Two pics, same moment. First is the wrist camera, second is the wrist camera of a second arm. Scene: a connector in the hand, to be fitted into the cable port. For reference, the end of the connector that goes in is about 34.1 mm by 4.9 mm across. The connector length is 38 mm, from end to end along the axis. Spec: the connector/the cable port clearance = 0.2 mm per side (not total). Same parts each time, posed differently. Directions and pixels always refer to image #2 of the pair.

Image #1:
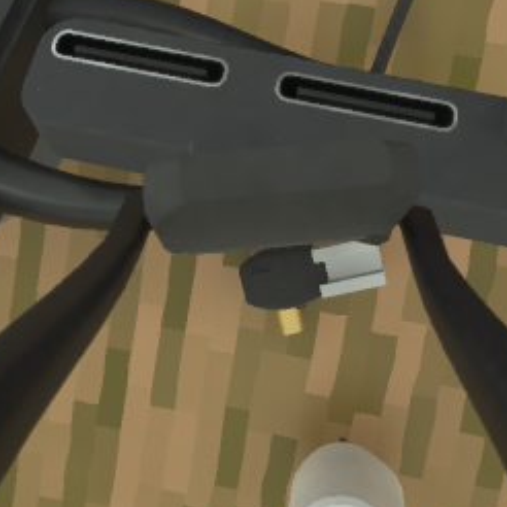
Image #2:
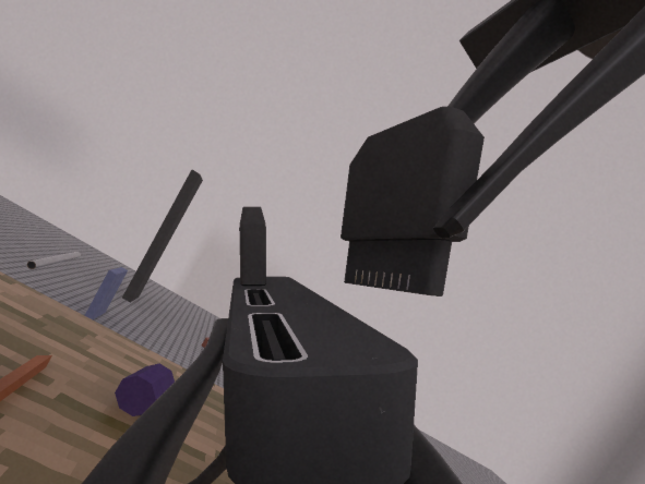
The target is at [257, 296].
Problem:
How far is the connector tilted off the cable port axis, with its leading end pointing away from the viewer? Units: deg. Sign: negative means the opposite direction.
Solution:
-3
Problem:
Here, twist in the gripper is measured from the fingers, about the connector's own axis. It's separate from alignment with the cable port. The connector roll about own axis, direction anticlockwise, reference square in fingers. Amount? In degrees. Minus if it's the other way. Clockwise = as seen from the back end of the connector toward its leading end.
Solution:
9
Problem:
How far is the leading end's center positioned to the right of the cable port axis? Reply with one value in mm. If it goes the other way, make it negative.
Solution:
33.3

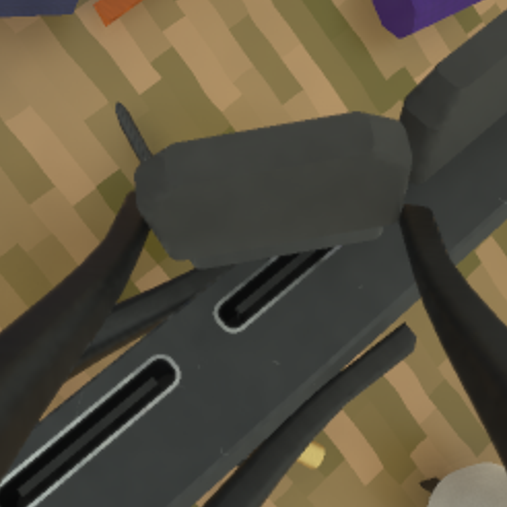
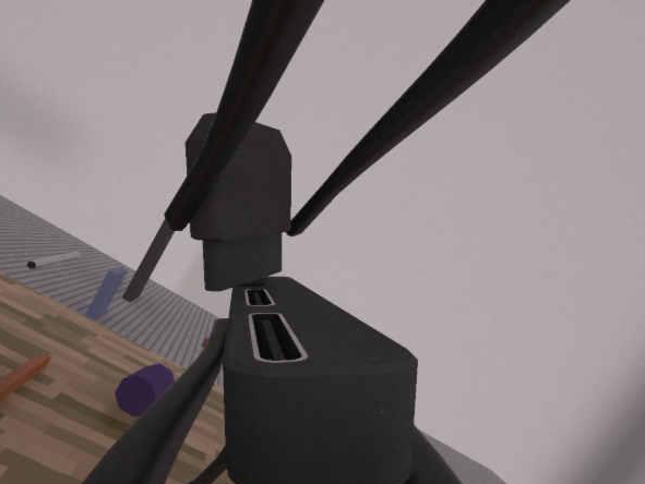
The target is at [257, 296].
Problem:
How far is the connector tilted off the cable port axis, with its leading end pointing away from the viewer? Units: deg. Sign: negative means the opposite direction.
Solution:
6
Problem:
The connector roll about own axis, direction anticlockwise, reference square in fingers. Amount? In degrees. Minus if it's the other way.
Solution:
12
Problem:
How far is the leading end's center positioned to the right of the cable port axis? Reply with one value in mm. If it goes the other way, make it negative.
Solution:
-2.6
